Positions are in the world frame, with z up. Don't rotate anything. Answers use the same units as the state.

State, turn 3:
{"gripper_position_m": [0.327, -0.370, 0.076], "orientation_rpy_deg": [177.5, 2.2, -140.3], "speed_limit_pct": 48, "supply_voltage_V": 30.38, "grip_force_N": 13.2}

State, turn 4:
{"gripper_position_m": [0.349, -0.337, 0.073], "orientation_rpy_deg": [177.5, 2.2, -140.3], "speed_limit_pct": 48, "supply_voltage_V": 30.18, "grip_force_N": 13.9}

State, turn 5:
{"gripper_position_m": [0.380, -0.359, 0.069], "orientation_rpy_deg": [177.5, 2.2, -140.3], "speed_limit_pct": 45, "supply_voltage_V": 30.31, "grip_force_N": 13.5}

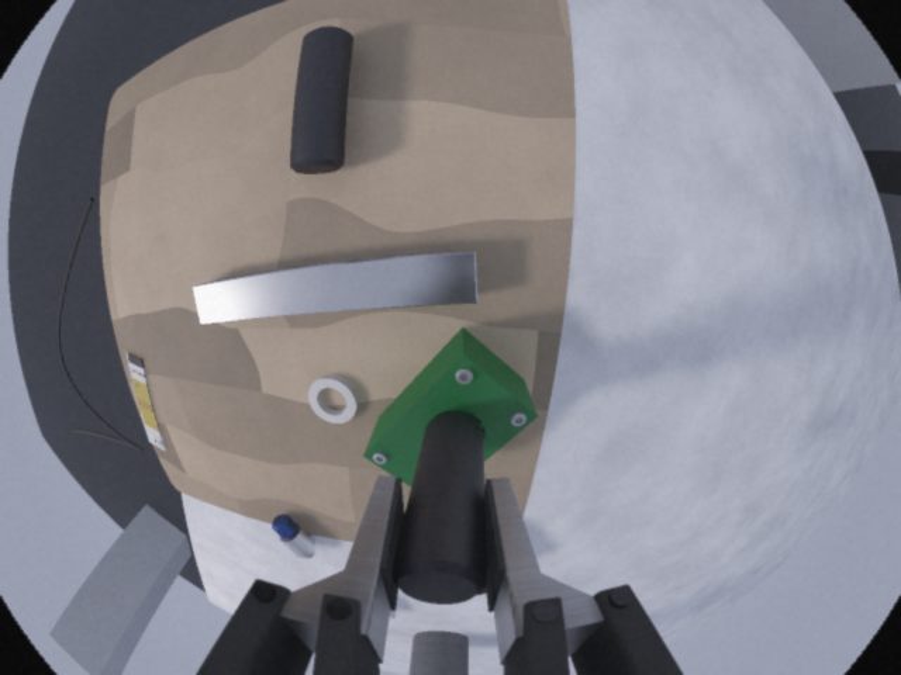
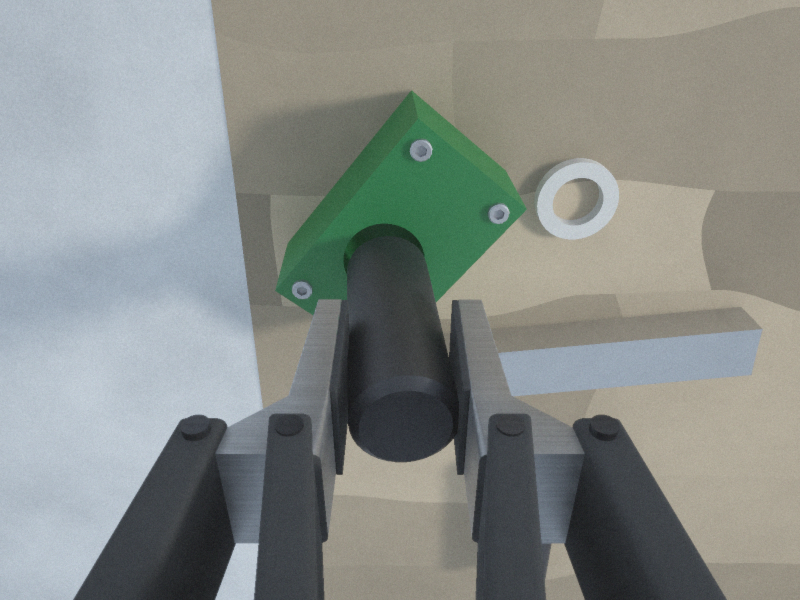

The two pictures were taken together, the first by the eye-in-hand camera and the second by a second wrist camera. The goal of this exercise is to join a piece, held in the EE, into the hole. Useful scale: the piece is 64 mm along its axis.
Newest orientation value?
[177.5, 2.2, -140.3]
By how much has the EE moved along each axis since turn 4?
[0.031, -0.022, -0.004]
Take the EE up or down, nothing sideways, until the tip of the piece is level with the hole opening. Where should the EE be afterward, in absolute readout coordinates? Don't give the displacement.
[0.380, -0.359, 0.067]
